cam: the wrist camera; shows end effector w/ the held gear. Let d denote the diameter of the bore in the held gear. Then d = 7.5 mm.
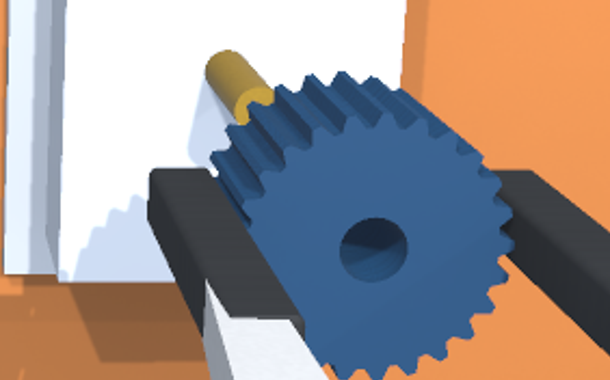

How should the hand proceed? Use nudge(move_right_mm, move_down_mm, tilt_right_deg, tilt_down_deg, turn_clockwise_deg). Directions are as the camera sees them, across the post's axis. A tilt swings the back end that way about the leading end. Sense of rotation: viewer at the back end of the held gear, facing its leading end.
nudge(0.0, 0.0, 0, 0, 0)
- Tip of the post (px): (258, 110)
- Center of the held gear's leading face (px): (329, 196)
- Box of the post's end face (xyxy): [234, 87, 282, 133]
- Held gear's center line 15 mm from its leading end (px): (368, 243)
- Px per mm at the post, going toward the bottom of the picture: 6.8
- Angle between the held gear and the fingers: 0°
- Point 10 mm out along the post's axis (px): (276, 131)
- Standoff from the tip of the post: 36.0 mm
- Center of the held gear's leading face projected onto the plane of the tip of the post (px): (259, 110)
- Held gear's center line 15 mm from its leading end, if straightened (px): (367, 243)
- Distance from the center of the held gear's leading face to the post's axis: 0.0 mm
